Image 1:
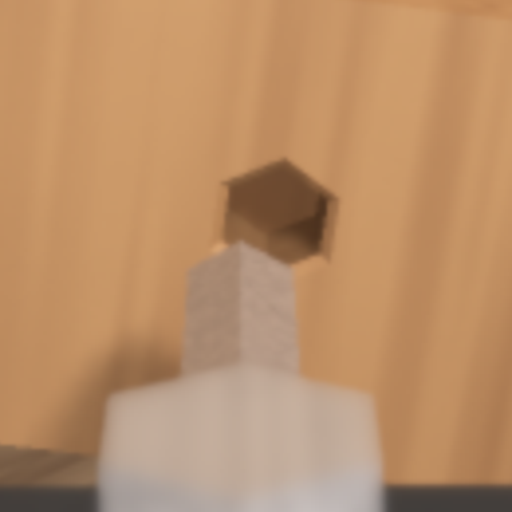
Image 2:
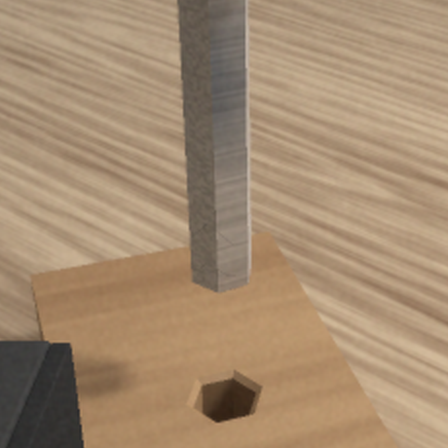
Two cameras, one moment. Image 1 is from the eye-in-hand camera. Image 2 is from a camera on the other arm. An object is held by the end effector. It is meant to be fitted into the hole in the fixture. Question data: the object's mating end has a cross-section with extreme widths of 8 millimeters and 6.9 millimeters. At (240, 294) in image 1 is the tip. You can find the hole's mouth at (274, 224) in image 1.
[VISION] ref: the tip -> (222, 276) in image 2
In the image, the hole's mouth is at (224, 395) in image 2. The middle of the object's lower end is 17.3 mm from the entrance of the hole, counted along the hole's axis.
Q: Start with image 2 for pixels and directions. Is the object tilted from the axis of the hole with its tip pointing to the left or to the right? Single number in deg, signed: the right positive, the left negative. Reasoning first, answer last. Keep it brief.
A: Tip at (222, 276)
30 mm back along its center line: (215, 52)
If it were straight, that would be at (215, 52)
The difference has a component of 0.0 px to the right
At about 9.33 px/mm, that's 0.0 / 9.33 = 0.0 mm
Its tail end leans asin(0.0 / 30) = 0° that way
Answer: 0

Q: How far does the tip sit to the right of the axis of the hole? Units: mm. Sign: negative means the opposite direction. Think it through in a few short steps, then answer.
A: Tip at (222, 276), hole at (224, 395)
Gap along the axis ≈ 17.3 mm
Pushed straight in, it lands at (225, 380)
Its miss has a component of 1.0 px to the right
Scale that way ≈ 7.56 px/mm
Offset = 1.0 / 7.56 = 0.1 mm
Answer: +0.1

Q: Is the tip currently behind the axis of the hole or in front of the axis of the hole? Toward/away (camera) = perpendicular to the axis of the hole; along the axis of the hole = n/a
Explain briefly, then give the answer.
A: Image 2: tip at (222, 276), hole at (224, 395)
Image 1: tip at (240, 294), hole at (274, 224)
Let g be the gap along the axis, d the offset away from image 2's camera, and s the offset to the right in image 2
s ≈ 0.1 mm
In image 2 it looks 14.6 mm out along the axis: 0.73 g + 0.68 d = 14.6
In image 1 it looks -2.5 mm across the axis (right is positive): -0.9 d + 0.43 s = -2.5
Solving: g = 17.4 mm, d = 2.8 mm
Answer: Behind

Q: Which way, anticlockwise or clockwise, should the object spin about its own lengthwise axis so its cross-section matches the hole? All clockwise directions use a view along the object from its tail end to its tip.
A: Clockwise

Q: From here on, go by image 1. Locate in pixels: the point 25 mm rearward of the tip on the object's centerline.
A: (240, 461)

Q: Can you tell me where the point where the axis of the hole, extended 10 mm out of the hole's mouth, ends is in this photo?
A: (277, 272)

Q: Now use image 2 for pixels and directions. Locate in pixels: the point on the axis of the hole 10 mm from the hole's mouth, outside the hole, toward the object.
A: (222, 336)

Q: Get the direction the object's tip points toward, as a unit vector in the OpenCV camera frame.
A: [-0.03, 0.84, 0.54]

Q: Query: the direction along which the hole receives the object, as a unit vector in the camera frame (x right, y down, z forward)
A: [-0.03, 0.84, 0.54]

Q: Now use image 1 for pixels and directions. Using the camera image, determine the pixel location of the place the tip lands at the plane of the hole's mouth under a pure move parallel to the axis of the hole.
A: (240, 209)

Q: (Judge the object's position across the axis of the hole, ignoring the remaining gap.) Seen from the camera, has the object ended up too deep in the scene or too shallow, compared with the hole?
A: Too shallow
